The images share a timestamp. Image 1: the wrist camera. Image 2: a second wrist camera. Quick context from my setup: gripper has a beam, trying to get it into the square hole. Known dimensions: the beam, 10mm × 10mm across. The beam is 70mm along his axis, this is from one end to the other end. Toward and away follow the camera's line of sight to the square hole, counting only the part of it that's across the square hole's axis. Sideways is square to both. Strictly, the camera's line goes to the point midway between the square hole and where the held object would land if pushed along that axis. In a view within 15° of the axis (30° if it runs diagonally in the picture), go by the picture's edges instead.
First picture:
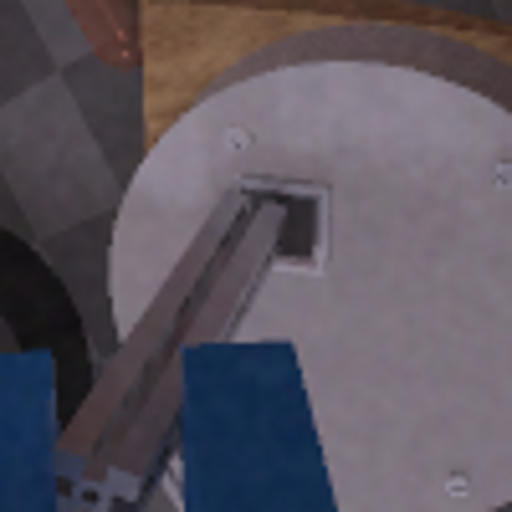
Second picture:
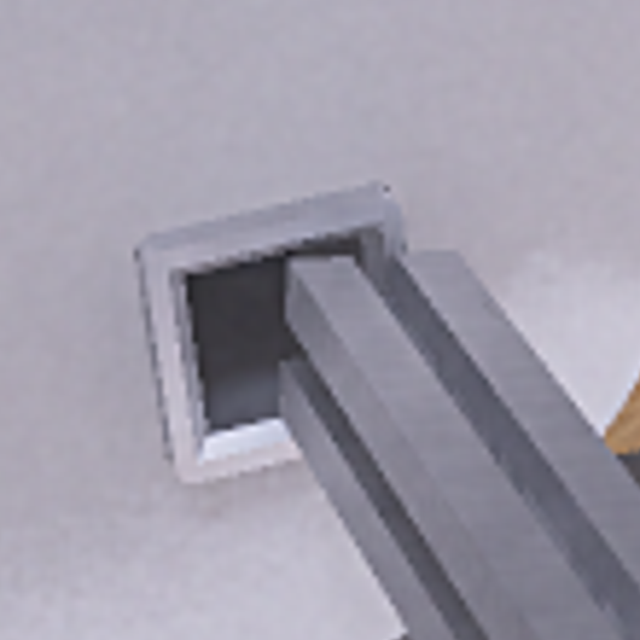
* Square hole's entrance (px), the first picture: [280, 227]
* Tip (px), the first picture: [250, 225]
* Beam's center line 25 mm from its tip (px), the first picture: [206, 301]
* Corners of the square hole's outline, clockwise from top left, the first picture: [247, 192], [314, 201], [311, 262], [246, 252]
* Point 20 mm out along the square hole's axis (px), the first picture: [248, 286]
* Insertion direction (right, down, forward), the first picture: [0.39, -0.55, 0.74]
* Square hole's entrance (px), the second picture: [288, 343]
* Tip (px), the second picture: [367, 333]
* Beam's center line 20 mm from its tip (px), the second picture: [476, 494]
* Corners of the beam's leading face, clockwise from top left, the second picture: [288, 260], [455, 249], [442, 403], [279, 416]
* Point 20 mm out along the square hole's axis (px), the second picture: [389, 504]
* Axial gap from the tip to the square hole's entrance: 1 mm
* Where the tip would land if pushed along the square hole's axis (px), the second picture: [362, 326]
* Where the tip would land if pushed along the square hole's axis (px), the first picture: [252, 223]
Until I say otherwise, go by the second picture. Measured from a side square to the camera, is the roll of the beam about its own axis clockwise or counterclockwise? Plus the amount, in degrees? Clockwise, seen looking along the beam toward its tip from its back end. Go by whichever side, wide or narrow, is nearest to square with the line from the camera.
Clockwise, 34°
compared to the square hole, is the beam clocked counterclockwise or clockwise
clockwise
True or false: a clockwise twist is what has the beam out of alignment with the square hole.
True
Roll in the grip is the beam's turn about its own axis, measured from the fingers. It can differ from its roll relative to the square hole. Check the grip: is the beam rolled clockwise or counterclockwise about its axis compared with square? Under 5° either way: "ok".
Clockwise
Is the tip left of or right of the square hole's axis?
Right
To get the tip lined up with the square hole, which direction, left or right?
Left
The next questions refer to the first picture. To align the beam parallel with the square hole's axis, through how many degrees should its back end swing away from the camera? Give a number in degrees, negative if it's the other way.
0
